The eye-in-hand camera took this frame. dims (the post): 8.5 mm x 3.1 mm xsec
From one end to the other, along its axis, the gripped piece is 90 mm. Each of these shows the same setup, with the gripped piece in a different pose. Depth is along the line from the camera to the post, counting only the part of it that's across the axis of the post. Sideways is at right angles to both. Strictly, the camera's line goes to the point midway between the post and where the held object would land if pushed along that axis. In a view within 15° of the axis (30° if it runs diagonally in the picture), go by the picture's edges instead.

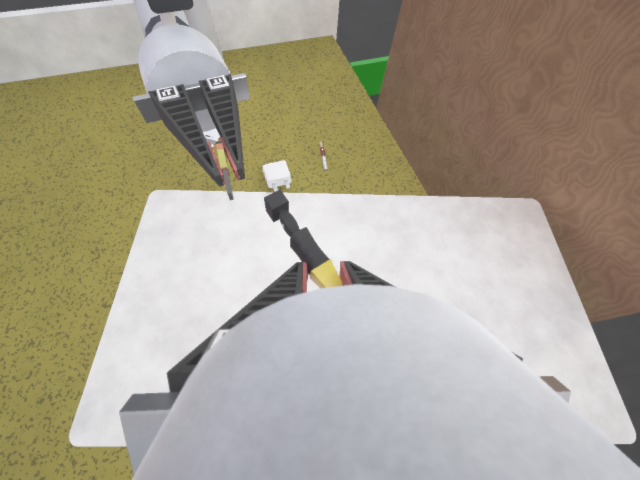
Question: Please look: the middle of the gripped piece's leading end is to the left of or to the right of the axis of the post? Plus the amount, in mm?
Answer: Right, 27 mm

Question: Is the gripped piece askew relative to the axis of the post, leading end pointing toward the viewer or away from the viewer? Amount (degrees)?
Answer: Toward, 7 deg

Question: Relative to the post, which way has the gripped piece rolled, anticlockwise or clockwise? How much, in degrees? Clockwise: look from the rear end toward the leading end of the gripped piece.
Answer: 0 deg

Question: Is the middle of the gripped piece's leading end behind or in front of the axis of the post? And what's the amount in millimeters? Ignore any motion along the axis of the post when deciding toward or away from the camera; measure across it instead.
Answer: In front, 15 mm

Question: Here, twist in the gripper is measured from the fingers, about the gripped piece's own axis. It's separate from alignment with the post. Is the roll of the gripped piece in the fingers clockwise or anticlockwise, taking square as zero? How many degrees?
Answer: Clockwise, 5 deg

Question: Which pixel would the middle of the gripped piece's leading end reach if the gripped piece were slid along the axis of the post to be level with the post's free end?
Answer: (265, 175)

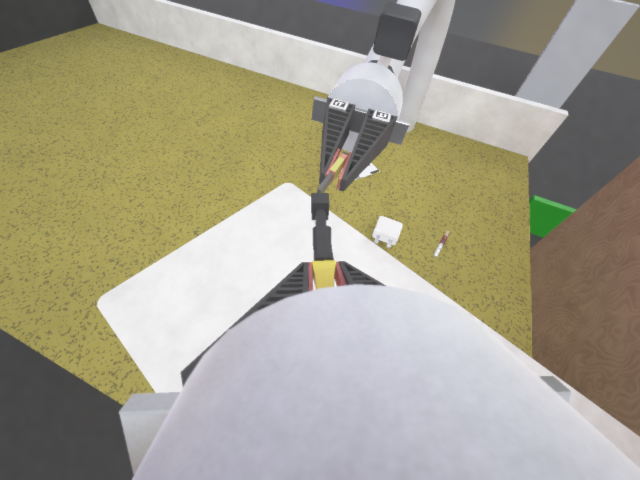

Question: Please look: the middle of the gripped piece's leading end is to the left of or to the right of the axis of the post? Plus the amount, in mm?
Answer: Right, 4 mm

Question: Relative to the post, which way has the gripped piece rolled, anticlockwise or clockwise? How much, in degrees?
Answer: Anticlockwise, 6 deg

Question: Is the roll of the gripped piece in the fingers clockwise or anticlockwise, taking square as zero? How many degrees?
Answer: 0 deg

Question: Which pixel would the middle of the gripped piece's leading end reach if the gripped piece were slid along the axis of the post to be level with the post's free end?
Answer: (323, 195)
